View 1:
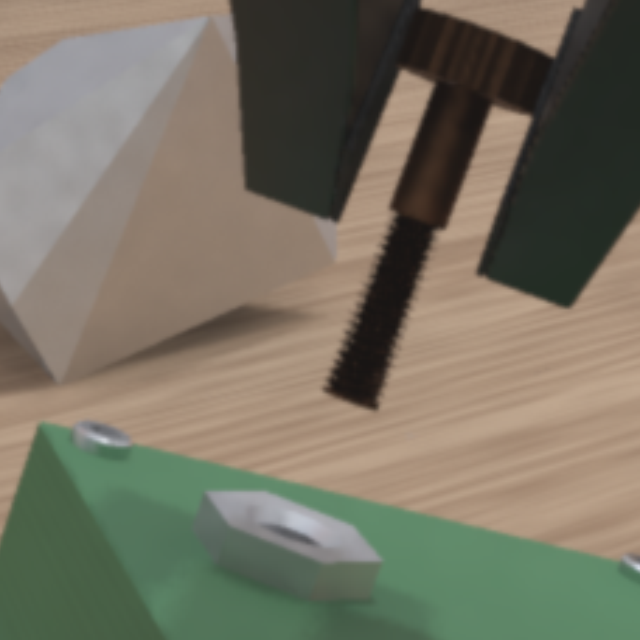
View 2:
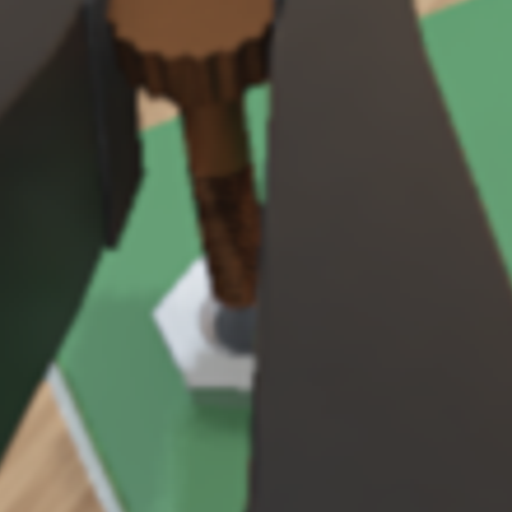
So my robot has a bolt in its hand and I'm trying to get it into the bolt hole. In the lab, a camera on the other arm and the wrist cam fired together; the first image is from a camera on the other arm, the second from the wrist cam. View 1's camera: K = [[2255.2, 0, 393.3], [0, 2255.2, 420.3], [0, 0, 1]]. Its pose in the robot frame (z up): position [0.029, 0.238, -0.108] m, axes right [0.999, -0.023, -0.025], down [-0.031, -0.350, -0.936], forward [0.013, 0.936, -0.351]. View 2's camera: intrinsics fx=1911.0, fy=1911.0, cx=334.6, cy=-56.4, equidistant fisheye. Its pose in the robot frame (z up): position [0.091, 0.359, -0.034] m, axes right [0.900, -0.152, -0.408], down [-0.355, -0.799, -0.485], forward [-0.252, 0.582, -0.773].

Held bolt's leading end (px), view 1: (349, 400)
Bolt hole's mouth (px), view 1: (293, 525)
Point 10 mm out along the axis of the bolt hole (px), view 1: (327, 431)
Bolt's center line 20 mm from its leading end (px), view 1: (424, 200)
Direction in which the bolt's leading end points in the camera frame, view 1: [-0.35, 0.93, 0.09]
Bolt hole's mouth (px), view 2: (246, 316)
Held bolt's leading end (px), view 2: (239, 286)
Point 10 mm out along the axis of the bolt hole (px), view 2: (235, 263)
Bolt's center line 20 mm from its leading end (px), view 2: (216, 137)
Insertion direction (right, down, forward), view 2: [0.07, 0.67, 0.74]
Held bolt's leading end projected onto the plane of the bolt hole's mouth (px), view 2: (256, 365)
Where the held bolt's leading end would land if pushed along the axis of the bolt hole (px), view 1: (297, 544)
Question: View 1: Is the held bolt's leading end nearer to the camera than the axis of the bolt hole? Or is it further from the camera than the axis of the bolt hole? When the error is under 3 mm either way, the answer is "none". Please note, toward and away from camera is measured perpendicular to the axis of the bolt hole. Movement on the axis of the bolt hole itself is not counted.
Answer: Nearer
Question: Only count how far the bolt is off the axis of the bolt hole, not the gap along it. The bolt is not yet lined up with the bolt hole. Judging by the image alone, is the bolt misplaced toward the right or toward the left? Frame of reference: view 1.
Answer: Toward the right
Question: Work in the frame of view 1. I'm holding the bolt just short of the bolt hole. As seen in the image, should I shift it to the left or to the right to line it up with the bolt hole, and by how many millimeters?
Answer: To the left, 1 mm
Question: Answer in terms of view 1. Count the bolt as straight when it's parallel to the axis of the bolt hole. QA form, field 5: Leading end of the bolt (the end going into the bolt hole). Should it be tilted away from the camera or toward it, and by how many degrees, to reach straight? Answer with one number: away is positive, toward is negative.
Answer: 7°
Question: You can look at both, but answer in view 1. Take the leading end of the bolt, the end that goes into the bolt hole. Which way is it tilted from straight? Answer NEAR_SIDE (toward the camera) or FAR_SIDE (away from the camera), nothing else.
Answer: NEAR_SIDE
